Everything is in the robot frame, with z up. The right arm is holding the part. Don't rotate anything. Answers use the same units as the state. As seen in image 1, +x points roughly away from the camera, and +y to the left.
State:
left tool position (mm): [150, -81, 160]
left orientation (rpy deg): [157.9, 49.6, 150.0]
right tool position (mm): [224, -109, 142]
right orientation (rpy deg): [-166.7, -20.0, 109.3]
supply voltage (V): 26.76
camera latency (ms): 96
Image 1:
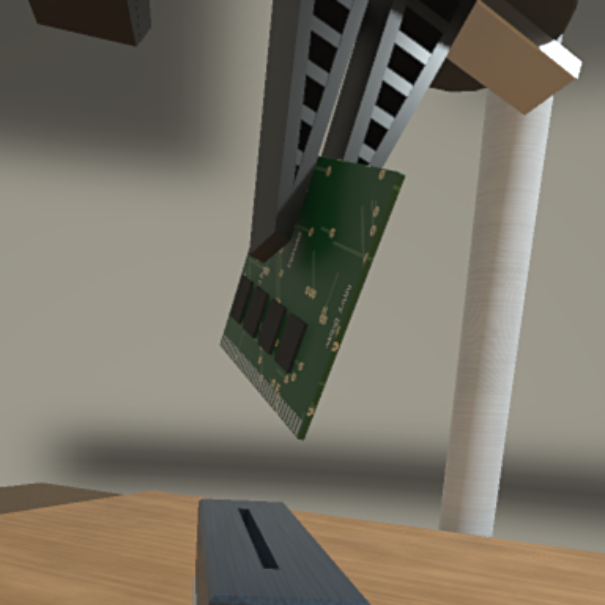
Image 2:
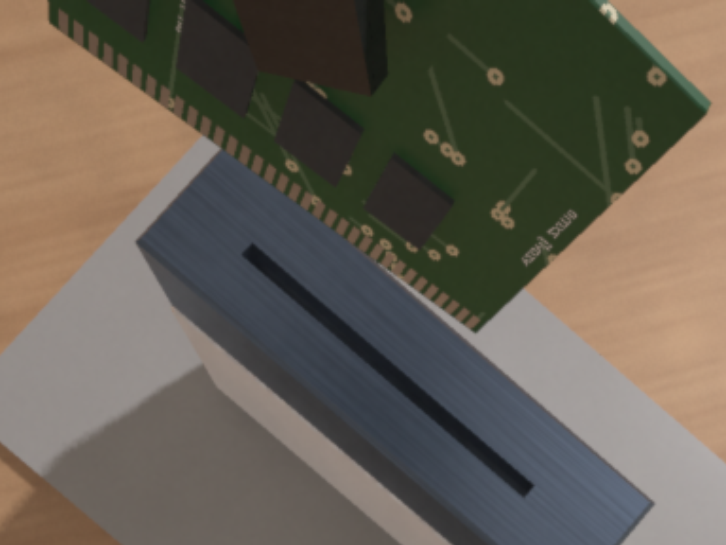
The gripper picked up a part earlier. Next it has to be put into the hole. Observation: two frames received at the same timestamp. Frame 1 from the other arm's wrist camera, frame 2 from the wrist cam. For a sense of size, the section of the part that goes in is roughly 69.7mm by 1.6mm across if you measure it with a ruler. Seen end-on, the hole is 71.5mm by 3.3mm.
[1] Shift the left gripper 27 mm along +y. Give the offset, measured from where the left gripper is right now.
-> [0, 27, 0]

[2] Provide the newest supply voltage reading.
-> 26.76 V
